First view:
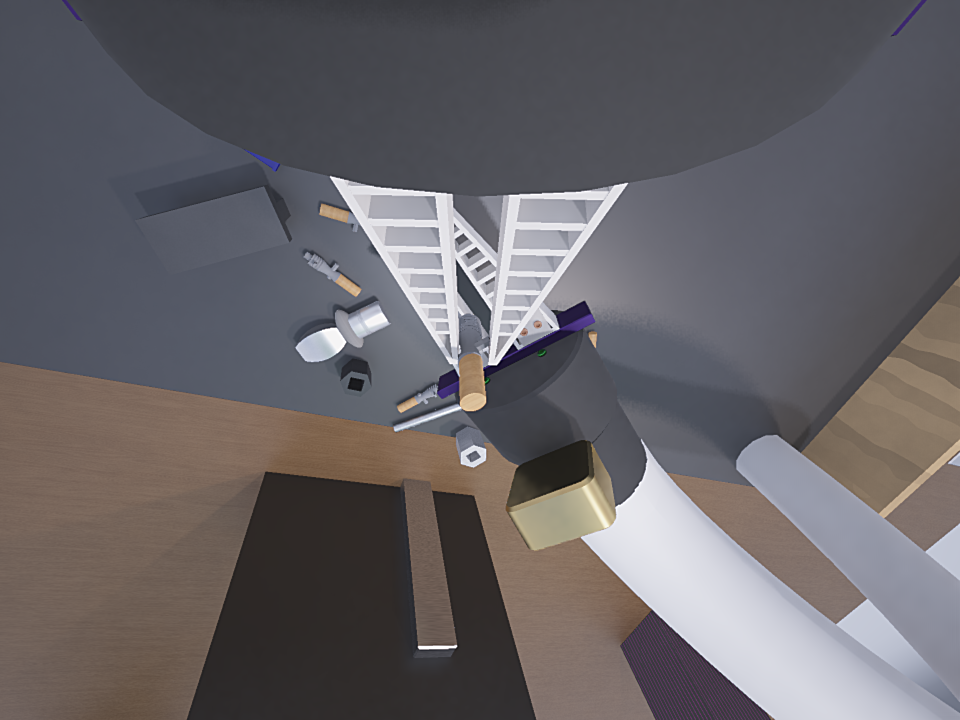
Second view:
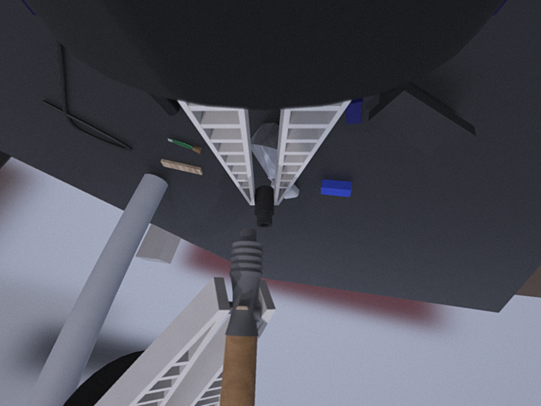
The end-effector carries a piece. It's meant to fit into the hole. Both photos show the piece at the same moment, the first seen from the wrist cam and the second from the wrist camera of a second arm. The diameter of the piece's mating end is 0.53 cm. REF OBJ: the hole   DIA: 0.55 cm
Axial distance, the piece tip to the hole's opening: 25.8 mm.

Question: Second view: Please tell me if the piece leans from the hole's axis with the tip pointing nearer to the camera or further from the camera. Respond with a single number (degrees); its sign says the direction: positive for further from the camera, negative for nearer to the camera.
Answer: 1
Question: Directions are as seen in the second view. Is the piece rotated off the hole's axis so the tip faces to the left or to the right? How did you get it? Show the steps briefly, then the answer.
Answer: Tip at (248, 230)
30 mm back along its center line: (241, 334)
If it were straight, that would be at (245, 334)
The difference has a component of 3.7 px to the left
At about 3.65 px/mm, that's 3.7 / 3.65 = 1.0 mm
Its rear end leans asin(1.0 / 30) = 2° that way, so its tip points to the right
Answer: right
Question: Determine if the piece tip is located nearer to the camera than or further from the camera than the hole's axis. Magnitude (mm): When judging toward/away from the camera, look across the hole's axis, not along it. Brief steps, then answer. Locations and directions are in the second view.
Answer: The second view: tip at (248, 230), hole at (264, 225)
The first view: tip at (467, 318), hole at (366, 171)
Let g be the gap along the axis, d the offset away from the second view's camera, and s the offset to the right in the second view
s ≈ -6.7 mm
In the second view it looks 2.0 mm out along the axis: 0.94 g + 0.35 d + 0.01 s = 2.0
In the first view it looks 63.8 mm across the axis (right is positive): -0.99 d - 0.15 s = 63.8
Solving: g = 25.8 mm, d = -63.4 mm
Answer: nearer, 63.4 mm
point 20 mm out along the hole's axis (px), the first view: (354, 184)
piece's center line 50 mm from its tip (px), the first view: (472, 400)
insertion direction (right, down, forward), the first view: [0.01, -0.60, 0.80]
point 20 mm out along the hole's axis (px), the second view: (264, 256)
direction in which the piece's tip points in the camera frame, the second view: [0.03, -0.89, 0.45]
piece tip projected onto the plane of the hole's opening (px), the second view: (250, 166)
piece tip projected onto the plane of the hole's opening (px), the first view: (468, 290)
